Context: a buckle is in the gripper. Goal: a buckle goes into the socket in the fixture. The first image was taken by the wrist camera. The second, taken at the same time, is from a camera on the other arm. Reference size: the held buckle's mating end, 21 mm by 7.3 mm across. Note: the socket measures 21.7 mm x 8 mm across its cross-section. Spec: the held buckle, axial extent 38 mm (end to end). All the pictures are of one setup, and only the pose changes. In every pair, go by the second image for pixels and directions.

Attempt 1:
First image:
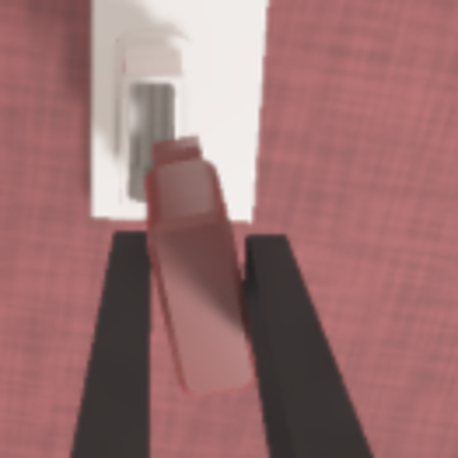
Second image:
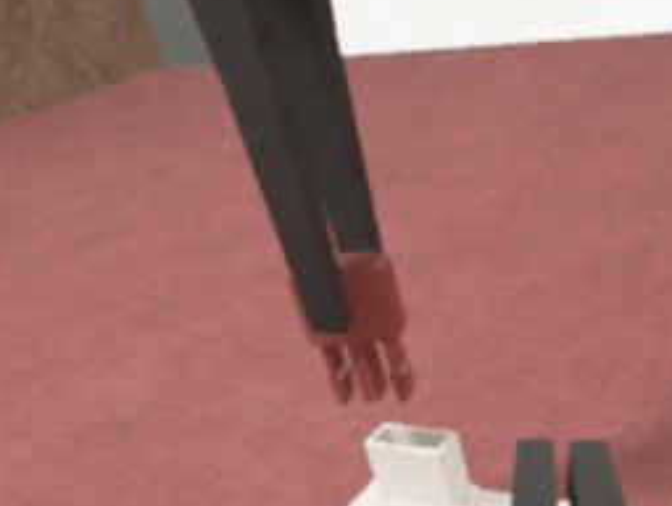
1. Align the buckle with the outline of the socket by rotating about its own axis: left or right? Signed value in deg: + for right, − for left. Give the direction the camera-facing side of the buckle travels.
-13
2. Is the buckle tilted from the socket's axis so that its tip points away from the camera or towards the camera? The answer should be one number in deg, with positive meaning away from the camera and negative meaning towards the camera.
+2
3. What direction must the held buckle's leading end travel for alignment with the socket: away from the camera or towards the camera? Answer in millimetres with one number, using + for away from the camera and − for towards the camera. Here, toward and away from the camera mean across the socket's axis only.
+2.8
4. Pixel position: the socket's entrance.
(410, 437)
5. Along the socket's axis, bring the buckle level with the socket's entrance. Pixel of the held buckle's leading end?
(391, 448)
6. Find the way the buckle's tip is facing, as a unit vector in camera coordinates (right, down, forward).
[0.19, 0.82, 0.53]
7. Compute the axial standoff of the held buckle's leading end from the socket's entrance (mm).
16.2 mm

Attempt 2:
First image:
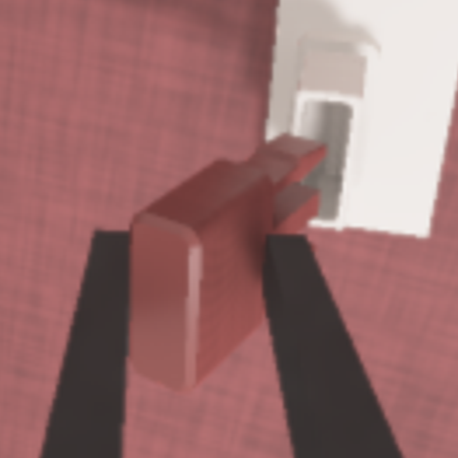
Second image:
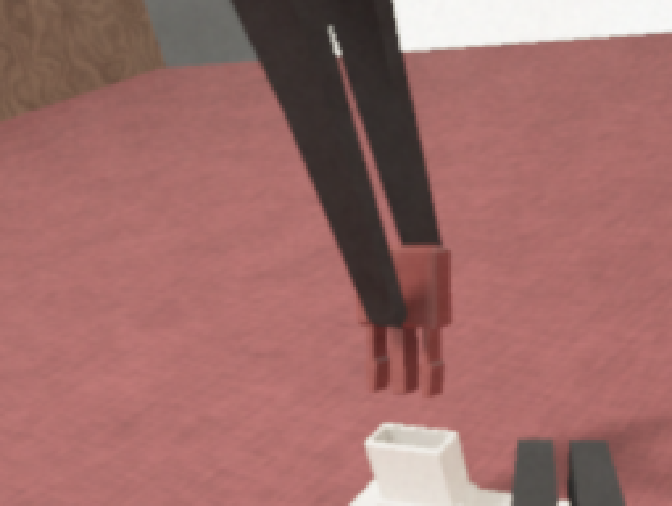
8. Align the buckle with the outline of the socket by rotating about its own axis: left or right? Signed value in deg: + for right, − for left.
-1
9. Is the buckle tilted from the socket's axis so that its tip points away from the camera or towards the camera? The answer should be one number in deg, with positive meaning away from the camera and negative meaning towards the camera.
-17
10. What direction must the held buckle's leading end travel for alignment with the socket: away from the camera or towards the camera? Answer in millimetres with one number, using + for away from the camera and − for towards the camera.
-1.5
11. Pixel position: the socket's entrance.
(410, 437)
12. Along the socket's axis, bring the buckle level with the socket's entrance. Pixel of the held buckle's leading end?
(415, 433)
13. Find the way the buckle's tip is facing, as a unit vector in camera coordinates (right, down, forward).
[0.00, 0.98, 0.21]
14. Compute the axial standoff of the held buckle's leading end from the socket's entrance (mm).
12.9 mm

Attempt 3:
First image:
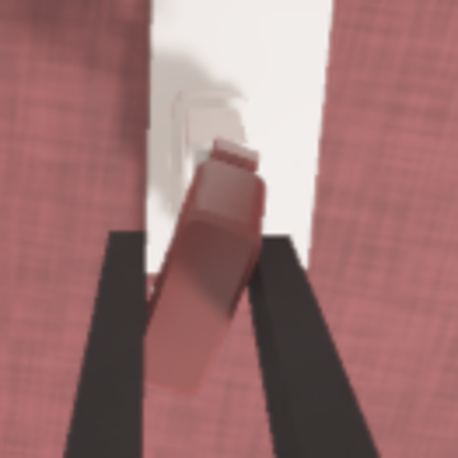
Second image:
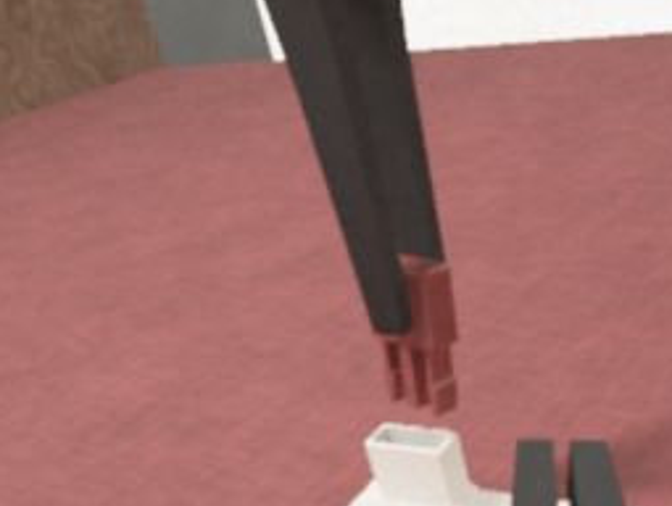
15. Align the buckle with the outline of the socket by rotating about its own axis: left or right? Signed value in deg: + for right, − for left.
+16
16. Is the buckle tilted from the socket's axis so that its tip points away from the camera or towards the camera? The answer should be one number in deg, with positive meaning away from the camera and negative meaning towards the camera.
-6
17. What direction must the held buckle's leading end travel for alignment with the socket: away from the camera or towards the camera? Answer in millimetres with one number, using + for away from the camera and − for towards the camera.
+3.9
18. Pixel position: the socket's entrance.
(410, 437)
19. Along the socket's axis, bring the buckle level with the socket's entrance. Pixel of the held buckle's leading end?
(432, 439)
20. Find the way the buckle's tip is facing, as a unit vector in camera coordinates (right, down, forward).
[0.10, 0.91, 0.41]
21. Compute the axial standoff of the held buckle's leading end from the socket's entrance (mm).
11.1 mm

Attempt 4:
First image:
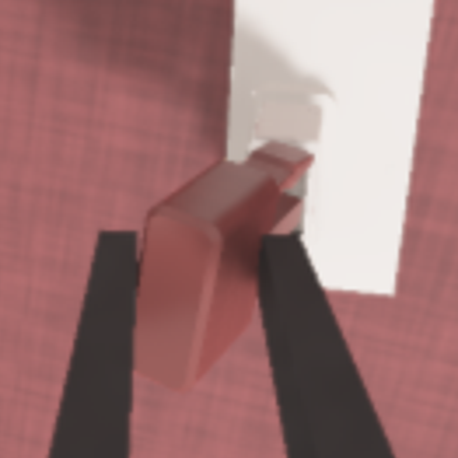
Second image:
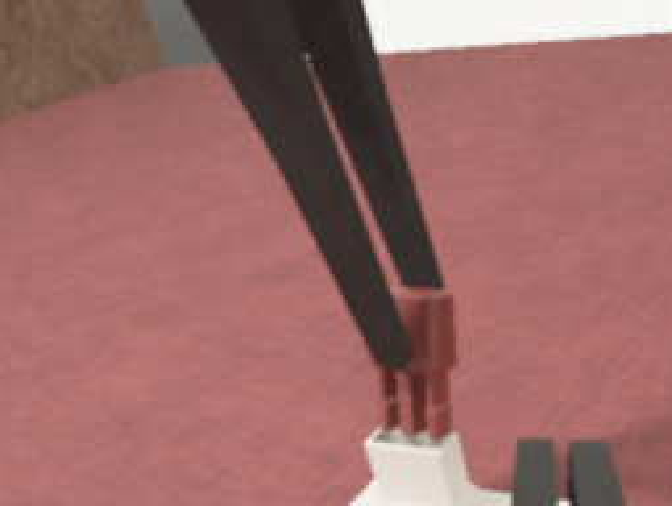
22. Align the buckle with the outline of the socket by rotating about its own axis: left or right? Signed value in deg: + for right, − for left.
+8
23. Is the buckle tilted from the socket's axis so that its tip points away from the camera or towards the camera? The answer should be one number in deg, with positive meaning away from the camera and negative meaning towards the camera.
-14
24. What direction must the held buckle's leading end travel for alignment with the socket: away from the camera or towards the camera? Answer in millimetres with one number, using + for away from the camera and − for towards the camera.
+1.6
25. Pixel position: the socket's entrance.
(410, 437)
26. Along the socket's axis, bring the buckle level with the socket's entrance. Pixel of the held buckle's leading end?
(417, 438)
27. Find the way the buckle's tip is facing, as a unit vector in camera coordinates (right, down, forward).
[0.04, 0.96, 0.27]
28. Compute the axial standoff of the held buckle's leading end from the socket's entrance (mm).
2.0 mm
